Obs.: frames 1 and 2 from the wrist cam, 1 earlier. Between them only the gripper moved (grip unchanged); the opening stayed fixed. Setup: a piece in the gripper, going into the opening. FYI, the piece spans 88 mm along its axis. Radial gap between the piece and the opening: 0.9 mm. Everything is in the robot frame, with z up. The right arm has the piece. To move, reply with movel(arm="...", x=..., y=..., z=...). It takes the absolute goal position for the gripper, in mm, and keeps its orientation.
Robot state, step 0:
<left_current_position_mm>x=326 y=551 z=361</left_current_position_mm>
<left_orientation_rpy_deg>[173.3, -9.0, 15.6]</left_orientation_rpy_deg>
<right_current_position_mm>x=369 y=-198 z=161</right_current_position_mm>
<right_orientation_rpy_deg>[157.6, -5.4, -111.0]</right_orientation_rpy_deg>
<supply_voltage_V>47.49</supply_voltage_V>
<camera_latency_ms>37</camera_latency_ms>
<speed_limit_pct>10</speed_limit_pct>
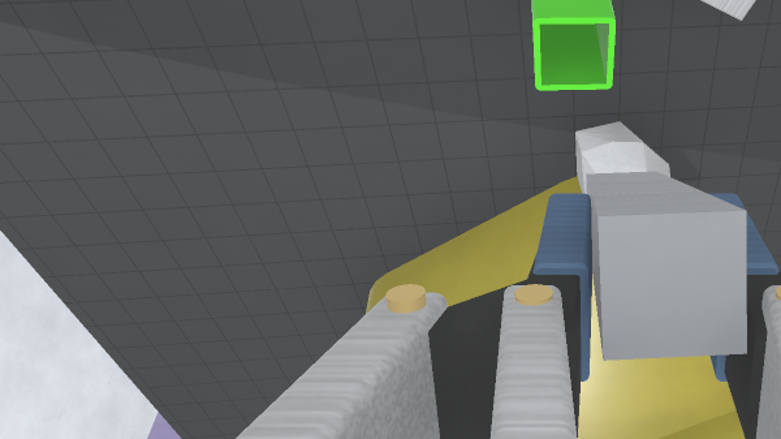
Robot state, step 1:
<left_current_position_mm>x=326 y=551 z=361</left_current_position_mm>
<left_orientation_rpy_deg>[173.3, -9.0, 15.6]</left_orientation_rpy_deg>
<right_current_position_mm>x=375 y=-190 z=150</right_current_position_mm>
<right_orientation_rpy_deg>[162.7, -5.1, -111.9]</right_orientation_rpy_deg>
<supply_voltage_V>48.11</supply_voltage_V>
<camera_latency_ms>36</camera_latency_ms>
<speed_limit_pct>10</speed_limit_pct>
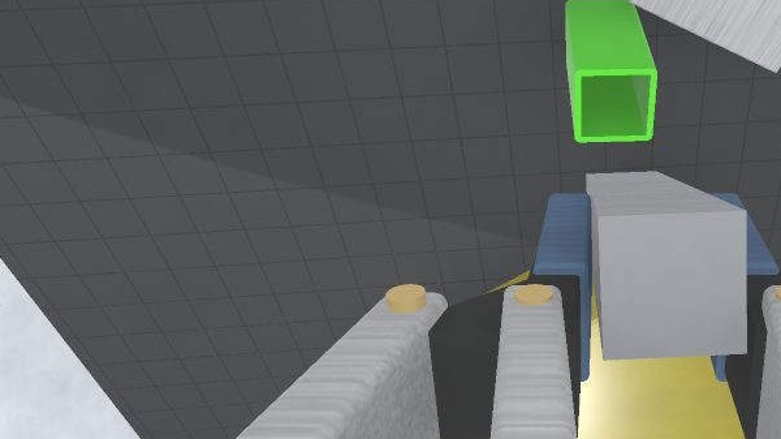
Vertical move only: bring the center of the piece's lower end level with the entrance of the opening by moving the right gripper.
movel(arm="right", x=375, y=-190, z=113)
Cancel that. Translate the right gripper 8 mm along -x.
movel(arm="right", x=367, y=-190, z=150)
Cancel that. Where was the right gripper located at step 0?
x=369 y=-198 z=161
